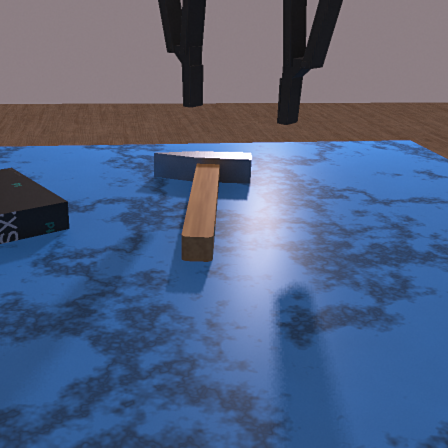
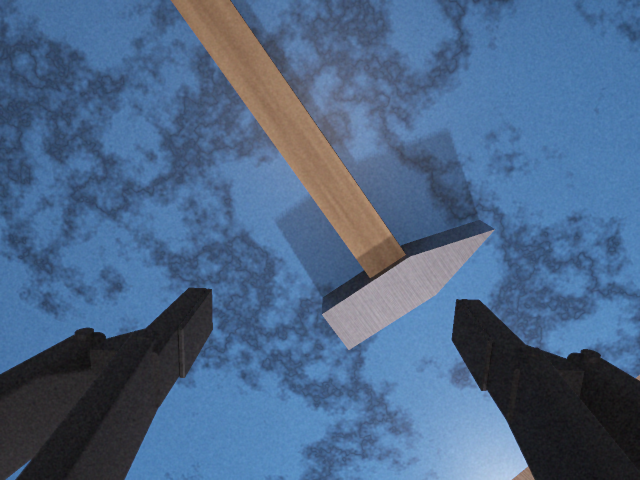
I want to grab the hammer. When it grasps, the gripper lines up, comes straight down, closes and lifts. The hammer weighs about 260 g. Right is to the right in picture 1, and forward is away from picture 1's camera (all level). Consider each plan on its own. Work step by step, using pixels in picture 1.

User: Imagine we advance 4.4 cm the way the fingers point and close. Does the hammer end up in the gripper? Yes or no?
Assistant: Open fingertips: (196, 157) and (279, 177)
Their height above the table: 1.7 cm
Way in: a finger hits the hammer at (201, 152).
Answer: No

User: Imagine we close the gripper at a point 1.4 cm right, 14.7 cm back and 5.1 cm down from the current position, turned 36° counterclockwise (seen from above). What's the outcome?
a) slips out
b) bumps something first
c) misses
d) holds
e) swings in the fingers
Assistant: Open fingertips: (191, 240) and (332, 247)
Their height above the table: 1.0 cm
Way in: a finger hits the hammer at (190, 228).
Answer: b

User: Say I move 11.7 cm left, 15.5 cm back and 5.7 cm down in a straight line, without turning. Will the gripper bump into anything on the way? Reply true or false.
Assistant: Path of the gripper's tip: (237, 113) to (43, 251)
Height above the table: 6.1 cm to 0.4 cm
After 14.8 cm, a finger hits the deck of cards at (54, 194).
Answer: true
